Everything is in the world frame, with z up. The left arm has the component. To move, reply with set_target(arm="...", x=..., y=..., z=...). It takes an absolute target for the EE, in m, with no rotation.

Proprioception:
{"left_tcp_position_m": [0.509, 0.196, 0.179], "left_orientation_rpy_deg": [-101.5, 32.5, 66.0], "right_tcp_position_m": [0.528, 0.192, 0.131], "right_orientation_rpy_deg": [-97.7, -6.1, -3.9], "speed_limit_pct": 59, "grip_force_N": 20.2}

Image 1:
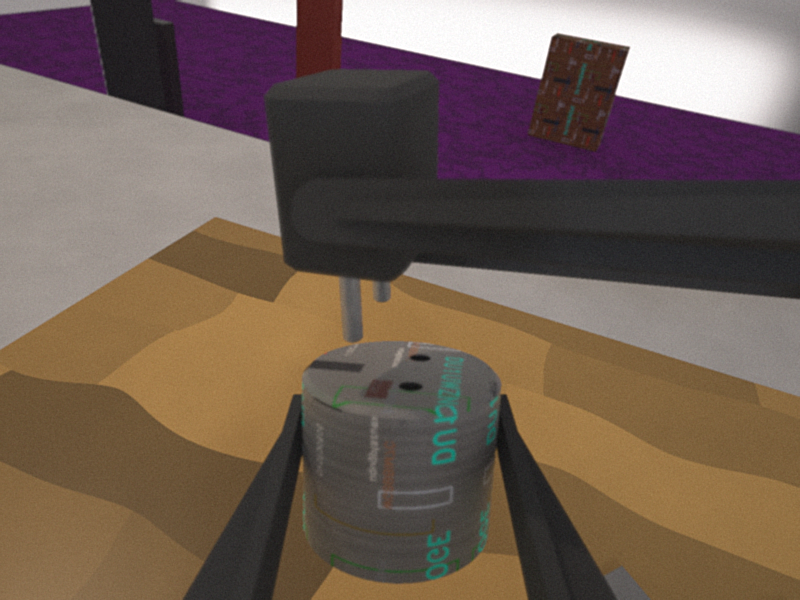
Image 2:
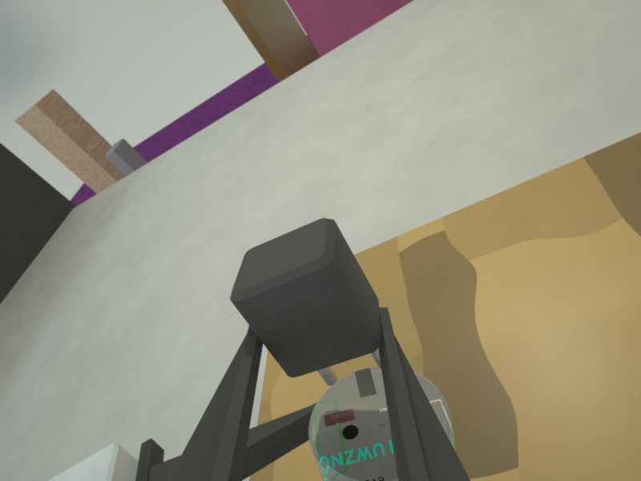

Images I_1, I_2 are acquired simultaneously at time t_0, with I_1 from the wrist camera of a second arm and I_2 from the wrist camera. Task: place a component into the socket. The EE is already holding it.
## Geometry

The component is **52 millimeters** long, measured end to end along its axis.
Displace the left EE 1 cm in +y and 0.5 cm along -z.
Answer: set_target(arm="left", x=0.509, y=0.206, z=0.174)
